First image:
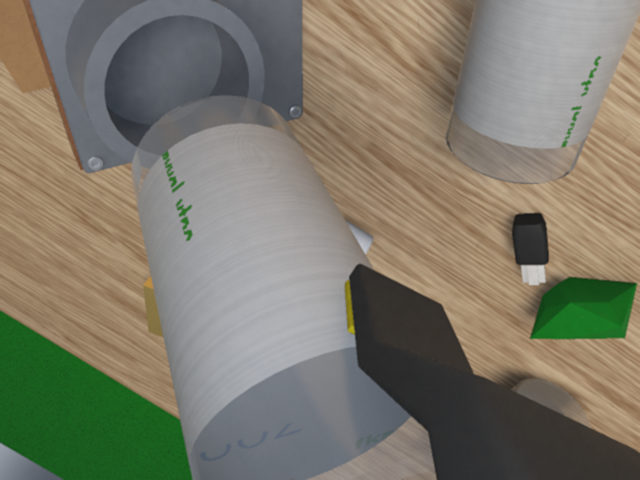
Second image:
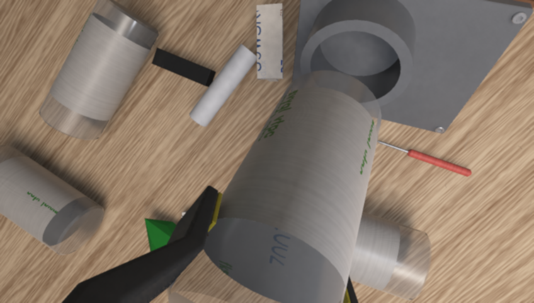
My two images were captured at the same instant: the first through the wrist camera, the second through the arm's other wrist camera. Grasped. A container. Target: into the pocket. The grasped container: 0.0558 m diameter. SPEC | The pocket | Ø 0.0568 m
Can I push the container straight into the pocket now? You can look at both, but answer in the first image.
Not yet. Swing the container's back end 9° right and 4° up in the image, pivoting on its leading end. Shift the container 4.3 mm right and 7.0 mm up in the image. Then push it straight in.
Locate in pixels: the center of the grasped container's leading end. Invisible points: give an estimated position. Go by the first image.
(217, 167)
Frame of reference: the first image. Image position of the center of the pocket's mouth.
(181, 90)
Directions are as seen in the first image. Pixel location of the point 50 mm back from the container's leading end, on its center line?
(258, 272)
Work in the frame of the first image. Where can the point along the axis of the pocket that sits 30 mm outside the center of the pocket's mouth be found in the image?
(210, 125)
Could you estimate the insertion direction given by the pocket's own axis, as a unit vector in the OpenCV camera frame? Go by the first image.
[-0.50, -0.57, 0.65]
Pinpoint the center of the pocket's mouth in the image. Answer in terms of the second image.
(353, 70)
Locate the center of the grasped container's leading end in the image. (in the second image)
(329, 113)
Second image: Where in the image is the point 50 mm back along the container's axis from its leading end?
(304, 176)
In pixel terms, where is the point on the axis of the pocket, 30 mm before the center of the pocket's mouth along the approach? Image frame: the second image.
(345, 102)
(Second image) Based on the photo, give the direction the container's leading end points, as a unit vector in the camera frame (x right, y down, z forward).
[0.36, -0.65, 0.66]
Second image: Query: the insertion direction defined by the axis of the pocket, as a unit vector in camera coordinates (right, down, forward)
[0.31, -0.78, 0.55]
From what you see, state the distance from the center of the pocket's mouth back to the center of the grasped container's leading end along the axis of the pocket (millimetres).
45.2 mm
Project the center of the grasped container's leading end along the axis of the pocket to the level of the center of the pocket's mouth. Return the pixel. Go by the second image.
(343, 63)
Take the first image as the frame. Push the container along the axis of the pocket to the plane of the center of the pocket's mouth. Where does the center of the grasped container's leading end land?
(174, 110)
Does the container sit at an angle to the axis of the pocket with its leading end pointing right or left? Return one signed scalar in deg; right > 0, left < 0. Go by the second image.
4
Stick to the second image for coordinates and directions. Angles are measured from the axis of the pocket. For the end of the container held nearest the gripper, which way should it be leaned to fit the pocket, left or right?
right
